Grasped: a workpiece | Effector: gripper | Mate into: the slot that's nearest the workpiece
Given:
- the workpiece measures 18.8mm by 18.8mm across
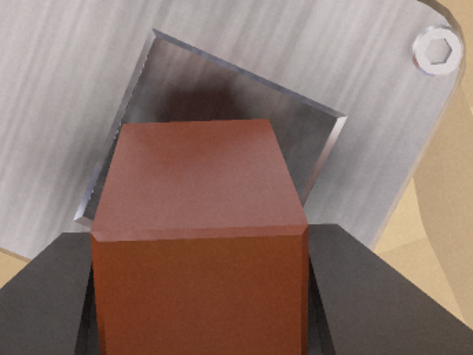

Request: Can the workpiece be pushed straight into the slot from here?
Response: Not yet. Twist the workpiece 25° clockwise, as seen from its rear end. Then guide it straight in.
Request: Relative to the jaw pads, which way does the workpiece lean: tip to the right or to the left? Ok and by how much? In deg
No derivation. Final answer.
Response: 0°
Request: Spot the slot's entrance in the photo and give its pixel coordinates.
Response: [207, 169]
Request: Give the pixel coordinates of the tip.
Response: [198, 190]
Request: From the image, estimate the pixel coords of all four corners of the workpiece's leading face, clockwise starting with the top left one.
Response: [128, 127], [263, 123], [264, 250], [136, 254]
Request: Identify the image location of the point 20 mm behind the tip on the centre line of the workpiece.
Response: [199, 237]
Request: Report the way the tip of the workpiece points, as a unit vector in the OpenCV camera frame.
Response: [-0.02, -0.37, 0.93]
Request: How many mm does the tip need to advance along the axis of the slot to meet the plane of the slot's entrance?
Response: Unclear when looking along the axis: probably 0 to 5 mm. A side view would help.
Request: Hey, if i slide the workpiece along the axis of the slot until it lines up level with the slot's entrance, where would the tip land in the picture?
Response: [198, 187]
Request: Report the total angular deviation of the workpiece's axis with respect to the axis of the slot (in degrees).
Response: 1
